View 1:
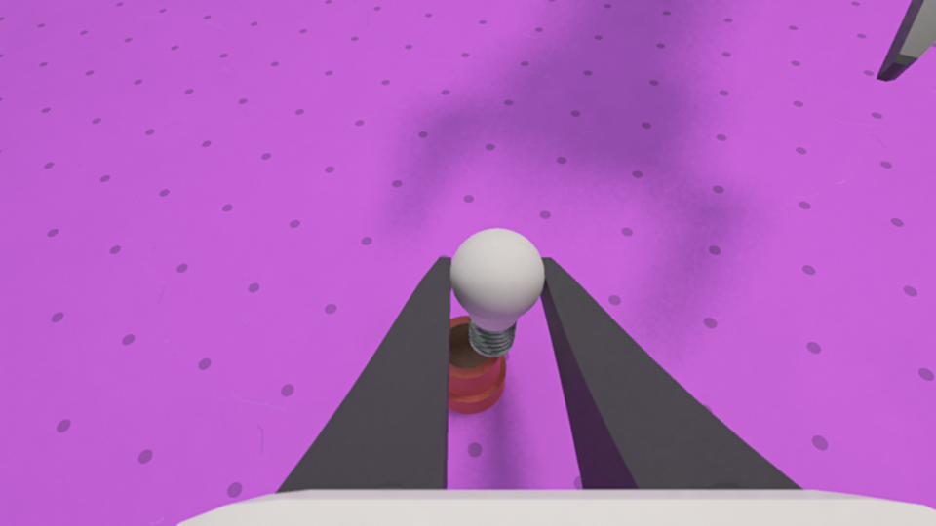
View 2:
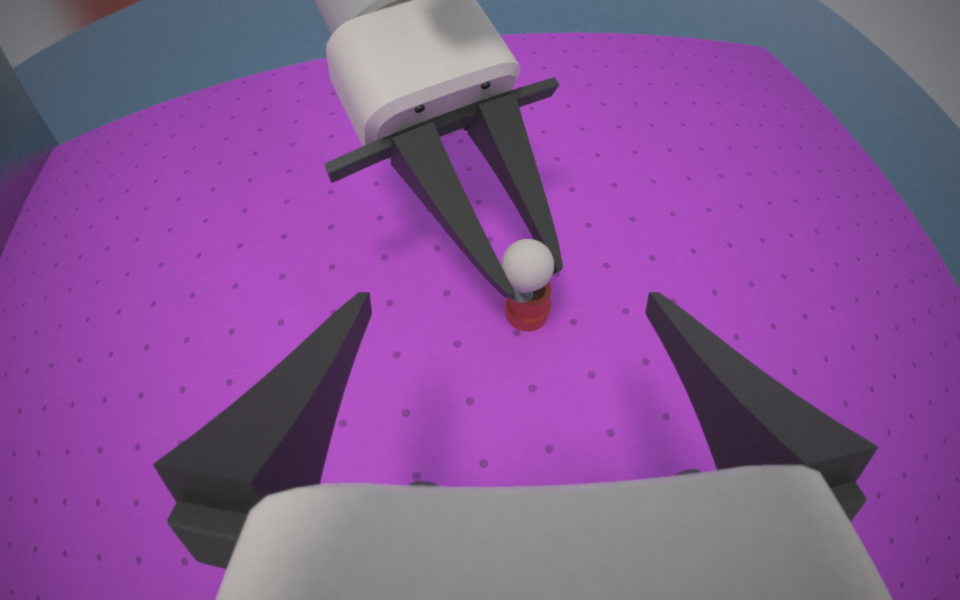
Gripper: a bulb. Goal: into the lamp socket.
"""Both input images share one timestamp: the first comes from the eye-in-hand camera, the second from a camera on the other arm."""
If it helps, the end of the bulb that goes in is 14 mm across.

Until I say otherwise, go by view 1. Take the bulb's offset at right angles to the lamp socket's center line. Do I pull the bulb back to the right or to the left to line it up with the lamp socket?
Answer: left
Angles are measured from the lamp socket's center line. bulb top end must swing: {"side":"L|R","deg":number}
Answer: {"side":"L","deg":2.8}
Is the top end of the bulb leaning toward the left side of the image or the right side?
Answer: Right side
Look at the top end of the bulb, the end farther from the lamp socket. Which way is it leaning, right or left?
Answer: Right
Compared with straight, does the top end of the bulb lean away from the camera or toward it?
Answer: away
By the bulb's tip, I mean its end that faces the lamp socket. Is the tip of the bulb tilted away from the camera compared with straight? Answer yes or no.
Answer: no
